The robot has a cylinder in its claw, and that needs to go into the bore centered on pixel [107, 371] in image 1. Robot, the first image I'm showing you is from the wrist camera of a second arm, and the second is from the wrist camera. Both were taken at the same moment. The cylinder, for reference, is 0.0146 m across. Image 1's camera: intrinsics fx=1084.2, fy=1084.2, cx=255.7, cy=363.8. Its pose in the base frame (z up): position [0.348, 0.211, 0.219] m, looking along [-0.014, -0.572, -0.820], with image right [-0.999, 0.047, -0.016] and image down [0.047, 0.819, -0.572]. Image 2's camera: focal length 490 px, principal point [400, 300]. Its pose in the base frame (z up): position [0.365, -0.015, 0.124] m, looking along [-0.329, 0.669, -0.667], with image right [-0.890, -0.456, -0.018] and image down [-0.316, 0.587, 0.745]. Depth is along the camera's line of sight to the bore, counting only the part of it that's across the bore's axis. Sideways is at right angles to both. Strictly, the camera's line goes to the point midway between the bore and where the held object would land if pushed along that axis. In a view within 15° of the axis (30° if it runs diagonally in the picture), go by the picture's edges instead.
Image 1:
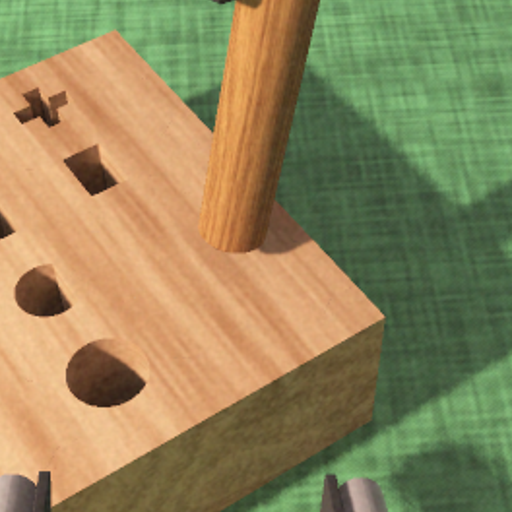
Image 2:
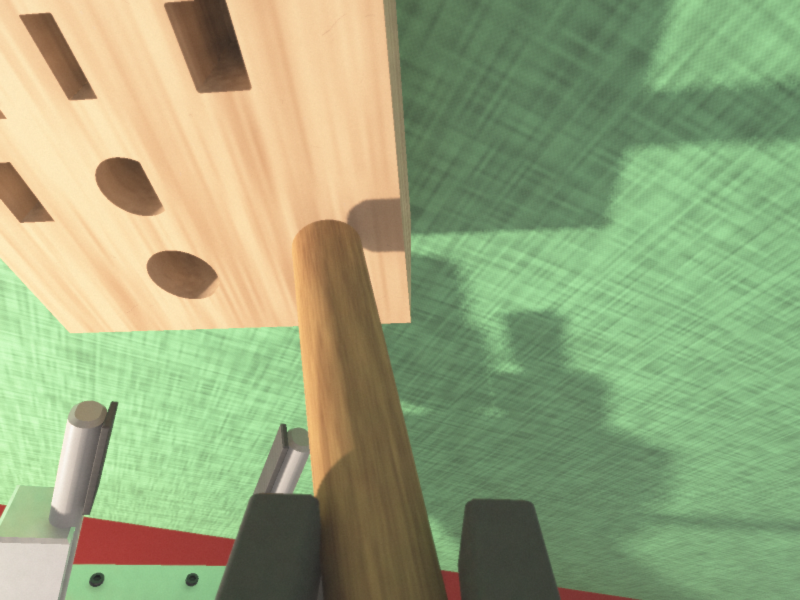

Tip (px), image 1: [231, 233]
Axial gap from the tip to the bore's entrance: 5 mm
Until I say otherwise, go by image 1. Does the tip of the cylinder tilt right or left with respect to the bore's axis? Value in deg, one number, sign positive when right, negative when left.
-11
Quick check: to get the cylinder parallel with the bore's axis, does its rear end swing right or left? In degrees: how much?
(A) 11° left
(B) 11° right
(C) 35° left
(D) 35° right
A
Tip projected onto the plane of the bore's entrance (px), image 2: [329, 228]
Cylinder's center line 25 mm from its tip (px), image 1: [250, 137]
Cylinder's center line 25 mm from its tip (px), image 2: [341, 333]
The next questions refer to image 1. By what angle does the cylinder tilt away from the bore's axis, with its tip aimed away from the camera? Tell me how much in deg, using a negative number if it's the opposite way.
-6
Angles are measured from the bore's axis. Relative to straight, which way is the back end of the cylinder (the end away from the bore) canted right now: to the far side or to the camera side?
Far side
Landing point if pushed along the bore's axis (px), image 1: [232, 249]
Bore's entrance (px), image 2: [183, 276]
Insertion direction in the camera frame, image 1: [0.02, 0.57, 0.82]
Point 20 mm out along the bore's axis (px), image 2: [154, 341]
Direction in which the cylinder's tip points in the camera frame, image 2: [-0.21, -0.71, 0.67]
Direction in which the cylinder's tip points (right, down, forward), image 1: [-0.17, 0.67, 0.72]
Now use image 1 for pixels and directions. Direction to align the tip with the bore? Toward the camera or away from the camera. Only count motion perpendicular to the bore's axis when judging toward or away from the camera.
Toward
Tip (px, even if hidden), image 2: [326, 244]
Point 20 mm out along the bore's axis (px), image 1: [93, 310]
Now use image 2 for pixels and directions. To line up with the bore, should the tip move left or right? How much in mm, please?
Left, 27 mm
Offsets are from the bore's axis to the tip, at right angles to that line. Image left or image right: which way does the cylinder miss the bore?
Image right
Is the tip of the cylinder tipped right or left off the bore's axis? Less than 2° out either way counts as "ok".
Left
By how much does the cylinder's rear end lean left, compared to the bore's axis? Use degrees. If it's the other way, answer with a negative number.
-11
